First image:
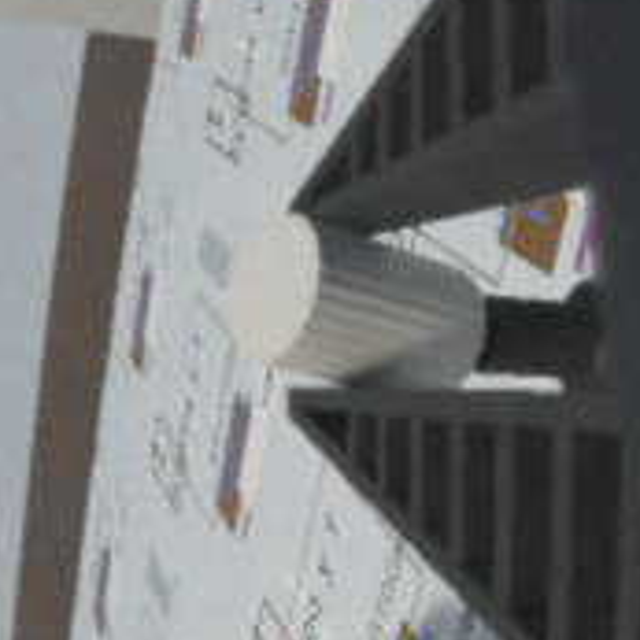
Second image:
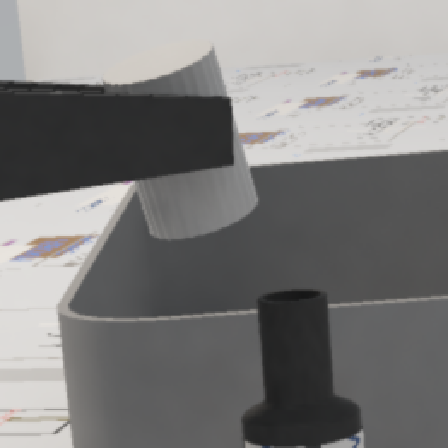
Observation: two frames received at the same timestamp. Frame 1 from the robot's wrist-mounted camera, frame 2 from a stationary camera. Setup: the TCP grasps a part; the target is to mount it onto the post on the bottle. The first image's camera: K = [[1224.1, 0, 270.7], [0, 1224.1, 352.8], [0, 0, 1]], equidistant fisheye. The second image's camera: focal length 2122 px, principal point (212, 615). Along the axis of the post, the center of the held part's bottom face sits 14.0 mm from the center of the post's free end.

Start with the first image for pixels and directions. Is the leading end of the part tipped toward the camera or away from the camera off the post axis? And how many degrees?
Away, 12°

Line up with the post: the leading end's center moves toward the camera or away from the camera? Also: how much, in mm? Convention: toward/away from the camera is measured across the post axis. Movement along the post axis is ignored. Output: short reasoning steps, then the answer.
The first image: leading end at (436, 334), post at (479, 334)
The second image: leading end at (204, 215), post at (292, 295)
Let g be the gap along the axis, d the offset away from the first image's camera, and s the offset downward in the first image
s ≈ 0.5 mm
In the first image it looks 5.4 mm out along the axis: 0.86 g + 0.51 d = 5.4
In the second image it looks -13.0 mm across the axis (right is positive): 1.0 d - 0.08 s = -13.0
Solving: g = 14.0 mm, d = -13.0 mm
Answer: Away, 13.0 mm
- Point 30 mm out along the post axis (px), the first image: (281, 320)
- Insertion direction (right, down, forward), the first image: [0.93, 0.05, 0.36]
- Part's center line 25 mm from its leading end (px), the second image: (158, 64)
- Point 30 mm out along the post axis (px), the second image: (277, 105)
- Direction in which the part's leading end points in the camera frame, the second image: [0.28, 0.83, 0.48]
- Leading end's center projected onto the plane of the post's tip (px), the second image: (211, 302)
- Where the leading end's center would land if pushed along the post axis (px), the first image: (529, 340)
